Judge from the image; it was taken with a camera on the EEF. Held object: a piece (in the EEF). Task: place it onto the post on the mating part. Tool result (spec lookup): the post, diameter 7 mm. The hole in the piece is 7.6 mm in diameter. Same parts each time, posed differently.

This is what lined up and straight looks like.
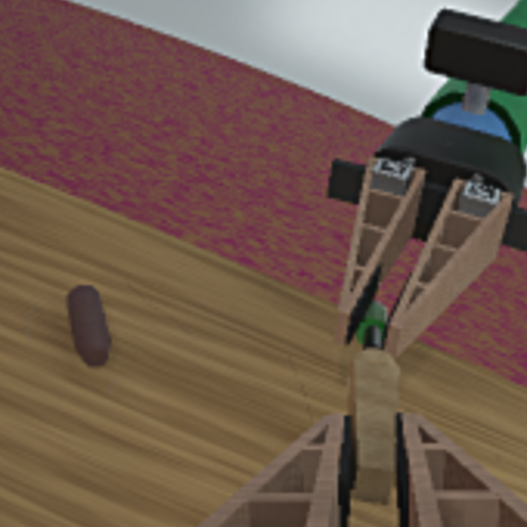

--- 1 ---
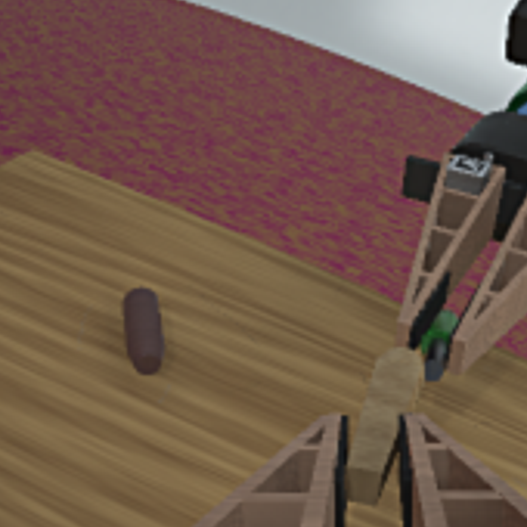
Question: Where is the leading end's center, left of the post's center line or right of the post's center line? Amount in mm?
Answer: left, 9.3 mm
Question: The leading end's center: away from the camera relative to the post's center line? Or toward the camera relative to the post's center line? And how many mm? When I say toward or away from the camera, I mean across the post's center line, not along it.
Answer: away, 2.8 mm
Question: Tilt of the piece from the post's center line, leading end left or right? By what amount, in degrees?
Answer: left, 1°
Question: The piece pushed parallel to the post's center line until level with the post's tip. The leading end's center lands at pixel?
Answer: [400, 370]

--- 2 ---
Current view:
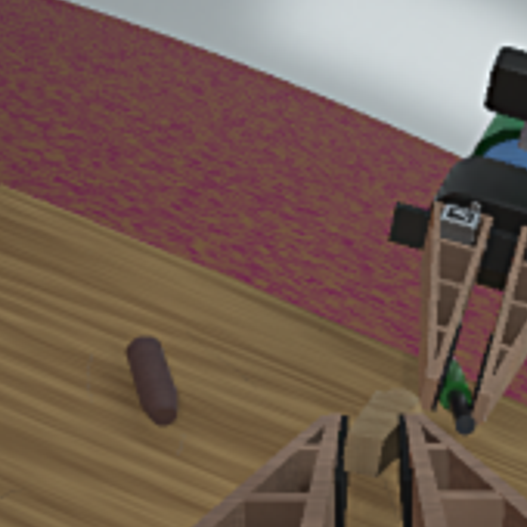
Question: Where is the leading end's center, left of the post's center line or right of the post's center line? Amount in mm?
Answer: left, 20.3 mm
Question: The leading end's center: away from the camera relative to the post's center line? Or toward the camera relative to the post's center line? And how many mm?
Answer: toward, 14.2 mm
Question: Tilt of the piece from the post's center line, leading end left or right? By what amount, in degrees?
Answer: right, 3°
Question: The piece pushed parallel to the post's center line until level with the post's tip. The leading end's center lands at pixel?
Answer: [396, 400]
